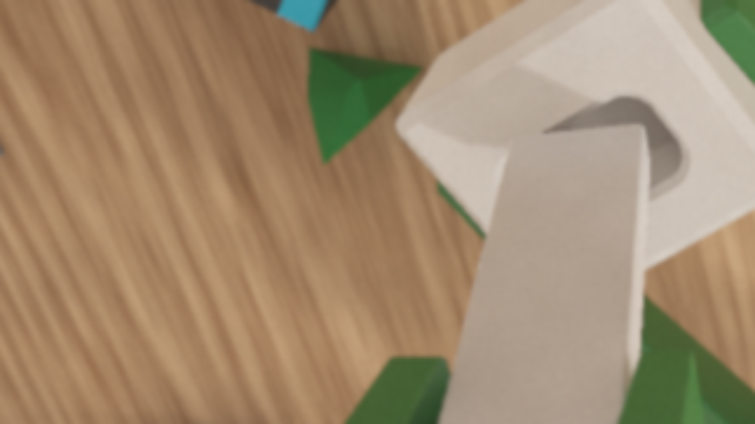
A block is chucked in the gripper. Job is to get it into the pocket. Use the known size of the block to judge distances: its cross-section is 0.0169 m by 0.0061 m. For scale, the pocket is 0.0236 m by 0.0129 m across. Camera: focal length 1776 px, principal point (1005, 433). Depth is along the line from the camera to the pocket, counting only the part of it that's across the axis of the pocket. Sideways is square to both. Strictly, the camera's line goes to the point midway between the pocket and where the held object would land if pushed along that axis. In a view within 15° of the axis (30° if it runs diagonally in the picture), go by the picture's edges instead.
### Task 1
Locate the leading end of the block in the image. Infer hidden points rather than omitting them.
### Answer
(581, 150)
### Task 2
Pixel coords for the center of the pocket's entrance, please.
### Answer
(591, 171)
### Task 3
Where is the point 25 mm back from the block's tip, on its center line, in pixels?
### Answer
(569, 226)
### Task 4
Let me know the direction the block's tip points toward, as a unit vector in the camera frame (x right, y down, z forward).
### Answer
[-0.15, -0.49, 0.86]
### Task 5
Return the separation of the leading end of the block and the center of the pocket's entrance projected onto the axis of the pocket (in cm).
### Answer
0.16
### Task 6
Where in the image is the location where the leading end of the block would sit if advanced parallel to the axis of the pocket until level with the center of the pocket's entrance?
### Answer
(583, 145)
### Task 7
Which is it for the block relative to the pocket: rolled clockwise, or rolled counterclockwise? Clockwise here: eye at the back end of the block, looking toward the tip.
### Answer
Clockwise
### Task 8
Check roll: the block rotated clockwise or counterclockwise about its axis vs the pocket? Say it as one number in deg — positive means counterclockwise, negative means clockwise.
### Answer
-28
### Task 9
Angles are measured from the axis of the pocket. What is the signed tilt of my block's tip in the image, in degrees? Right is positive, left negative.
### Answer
-5°
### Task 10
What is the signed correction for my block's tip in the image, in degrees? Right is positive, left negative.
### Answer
5°
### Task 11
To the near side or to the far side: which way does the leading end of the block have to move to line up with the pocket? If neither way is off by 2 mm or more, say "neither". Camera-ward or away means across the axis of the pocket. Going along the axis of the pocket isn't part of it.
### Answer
Far side
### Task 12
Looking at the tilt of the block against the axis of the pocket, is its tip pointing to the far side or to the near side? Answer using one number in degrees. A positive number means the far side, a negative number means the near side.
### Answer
9
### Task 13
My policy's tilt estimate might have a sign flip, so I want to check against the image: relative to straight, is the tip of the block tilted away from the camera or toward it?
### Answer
The tip is tilted away from the camera.
